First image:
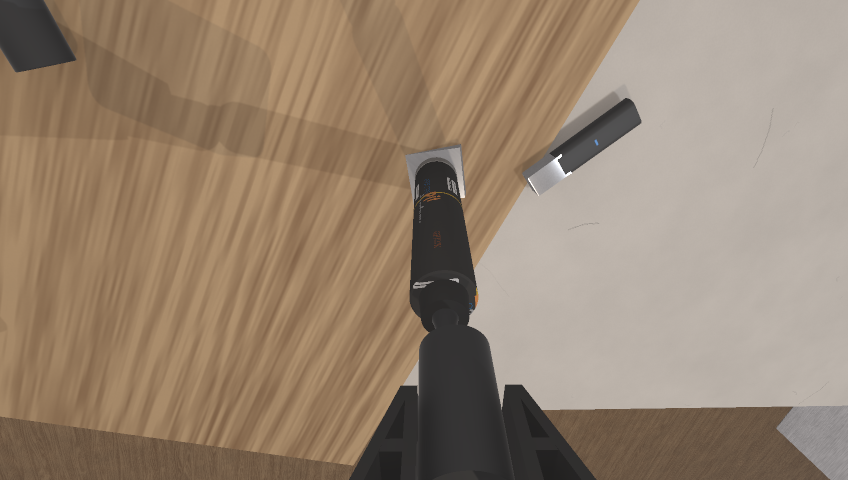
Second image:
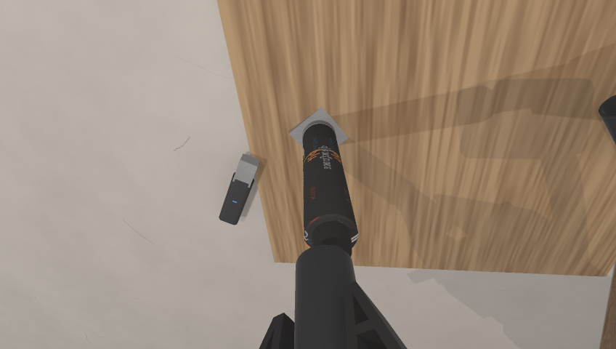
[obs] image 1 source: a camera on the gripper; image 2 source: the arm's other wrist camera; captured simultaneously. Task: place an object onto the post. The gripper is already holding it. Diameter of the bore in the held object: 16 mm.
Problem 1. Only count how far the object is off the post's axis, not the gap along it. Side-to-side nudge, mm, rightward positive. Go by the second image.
3 mm

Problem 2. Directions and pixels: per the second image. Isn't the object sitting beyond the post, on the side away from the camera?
No
